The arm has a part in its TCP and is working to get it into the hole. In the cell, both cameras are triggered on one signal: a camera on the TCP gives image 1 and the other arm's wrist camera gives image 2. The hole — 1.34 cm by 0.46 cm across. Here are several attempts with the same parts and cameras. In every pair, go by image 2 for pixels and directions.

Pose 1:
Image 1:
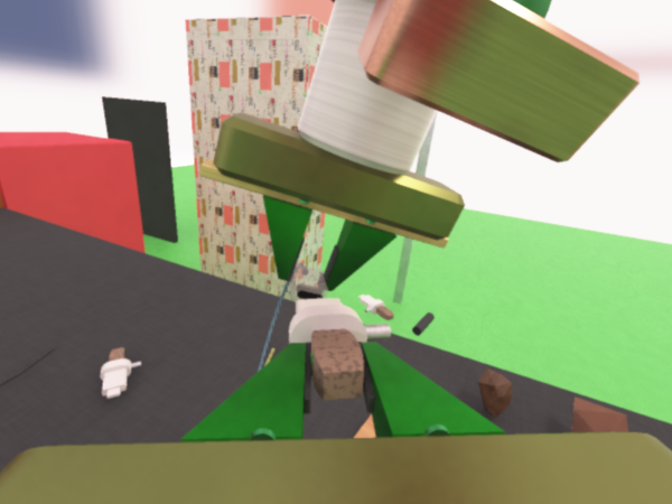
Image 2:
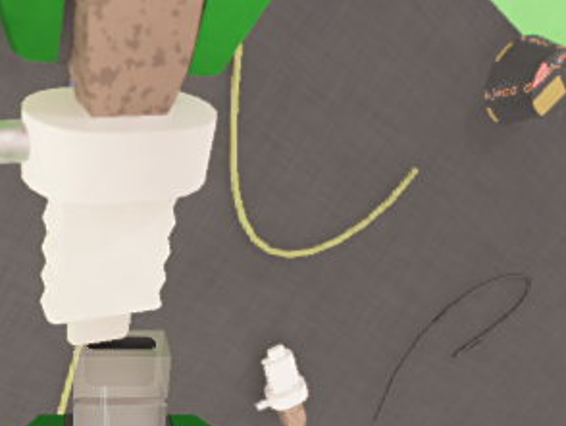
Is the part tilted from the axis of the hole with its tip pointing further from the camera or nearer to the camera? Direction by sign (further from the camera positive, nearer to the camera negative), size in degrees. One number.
9

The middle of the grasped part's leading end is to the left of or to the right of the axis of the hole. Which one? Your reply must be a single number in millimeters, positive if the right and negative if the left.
-4.4

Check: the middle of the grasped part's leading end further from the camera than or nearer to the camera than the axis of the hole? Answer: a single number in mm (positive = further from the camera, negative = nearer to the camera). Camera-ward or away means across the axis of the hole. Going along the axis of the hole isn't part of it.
1.5
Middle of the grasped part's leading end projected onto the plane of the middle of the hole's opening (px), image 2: x=97, y=337

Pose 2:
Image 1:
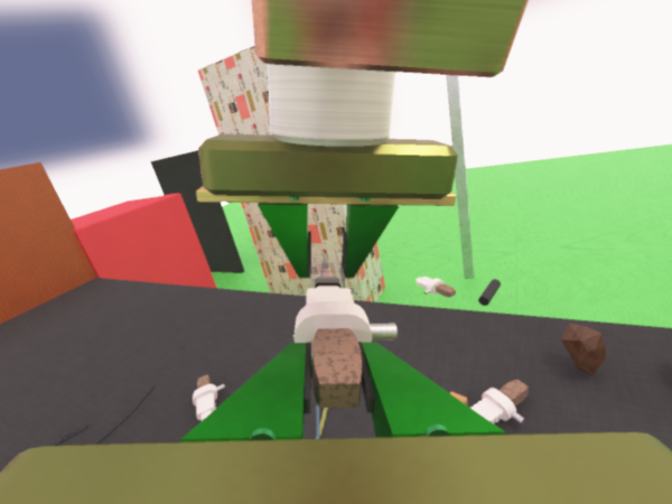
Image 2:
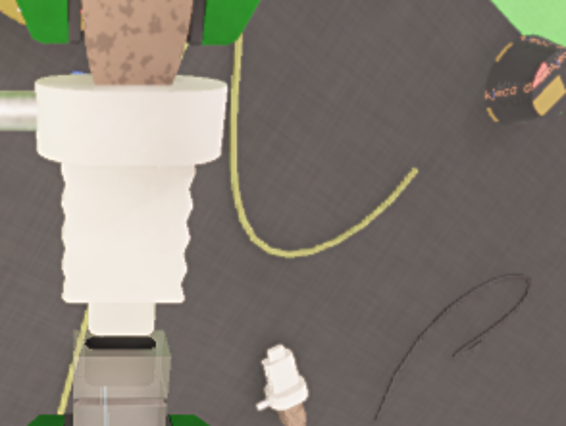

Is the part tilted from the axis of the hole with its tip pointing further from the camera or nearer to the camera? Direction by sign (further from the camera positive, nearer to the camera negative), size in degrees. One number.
0

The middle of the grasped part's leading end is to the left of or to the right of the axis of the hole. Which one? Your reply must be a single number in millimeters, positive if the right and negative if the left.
0.0

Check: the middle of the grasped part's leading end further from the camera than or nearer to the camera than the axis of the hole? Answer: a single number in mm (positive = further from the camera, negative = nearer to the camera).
0.0
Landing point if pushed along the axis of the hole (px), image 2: x=120, y=343

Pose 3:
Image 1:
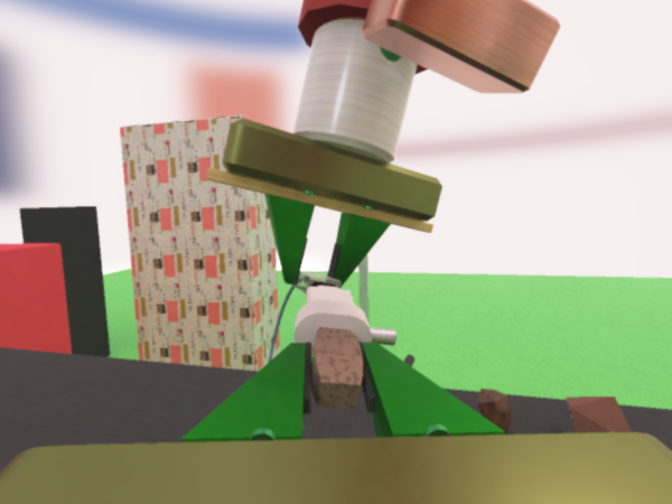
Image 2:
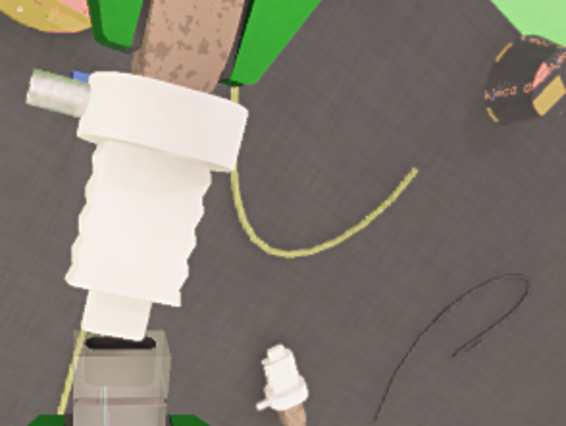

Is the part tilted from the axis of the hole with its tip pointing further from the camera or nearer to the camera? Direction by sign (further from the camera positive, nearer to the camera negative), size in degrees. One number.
-19

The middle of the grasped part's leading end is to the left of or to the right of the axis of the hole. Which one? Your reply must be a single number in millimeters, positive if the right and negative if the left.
-1.7

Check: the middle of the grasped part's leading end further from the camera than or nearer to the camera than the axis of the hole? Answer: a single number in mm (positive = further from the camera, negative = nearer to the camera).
0.3
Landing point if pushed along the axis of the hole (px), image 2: x=111, y=341
